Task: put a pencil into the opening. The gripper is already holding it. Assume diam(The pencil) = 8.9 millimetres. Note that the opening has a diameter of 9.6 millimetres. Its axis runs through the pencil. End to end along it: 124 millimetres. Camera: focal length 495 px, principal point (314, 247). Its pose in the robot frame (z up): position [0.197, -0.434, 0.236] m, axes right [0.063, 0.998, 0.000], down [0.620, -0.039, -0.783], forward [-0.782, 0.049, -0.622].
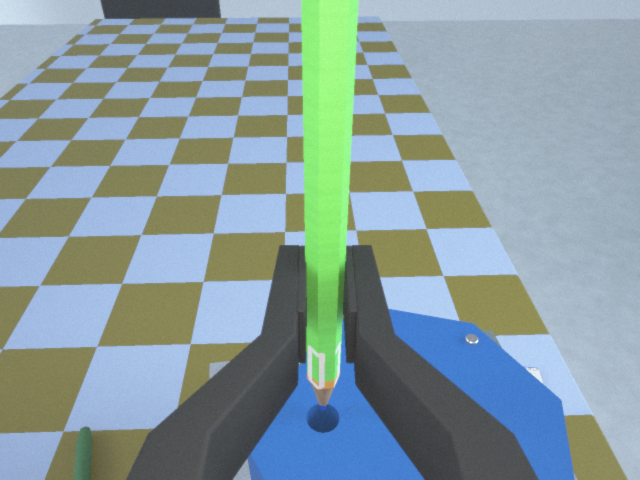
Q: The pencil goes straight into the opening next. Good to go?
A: Not yet. Shift the pencil 1.4 mm towards the camera. Then slide it straight in.

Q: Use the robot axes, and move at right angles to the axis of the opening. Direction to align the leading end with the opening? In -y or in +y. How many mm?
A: -y, 0.1 mm

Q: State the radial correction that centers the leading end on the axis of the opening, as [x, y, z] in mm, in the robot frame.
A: [1.4, -0.1, 0.0]

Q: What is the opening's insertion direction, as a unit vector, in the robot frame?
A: [0.00, 0.00, -1.00]

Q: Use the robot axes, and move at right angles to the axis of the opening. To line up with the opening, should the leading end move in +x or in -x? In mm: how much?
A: +x, 1.4 mm

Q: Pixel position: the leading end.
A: (322, 409)

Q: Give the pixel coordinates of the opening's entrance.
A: (322, 417)

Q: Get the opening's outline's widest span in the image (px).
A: 33 px

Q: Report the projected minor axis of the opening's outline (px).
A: 29 px

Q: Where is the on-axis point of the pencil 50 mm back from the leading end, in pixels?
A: (325, 282)

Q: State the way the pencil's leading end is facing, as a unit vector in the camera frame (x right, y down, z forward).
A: [0.00, 0.78, 0.62]

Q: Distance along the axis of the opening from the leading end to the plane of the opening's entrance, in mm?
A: 1.8 mm

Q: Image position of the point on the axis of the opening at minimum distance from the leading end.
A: (323, 414)

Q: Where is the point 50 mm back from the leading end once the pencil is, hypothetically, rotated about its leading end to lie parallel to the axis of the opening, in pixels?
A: (325, 282)

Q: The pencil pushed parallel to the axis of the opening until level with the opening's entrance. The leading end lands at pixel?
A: (322, 413)
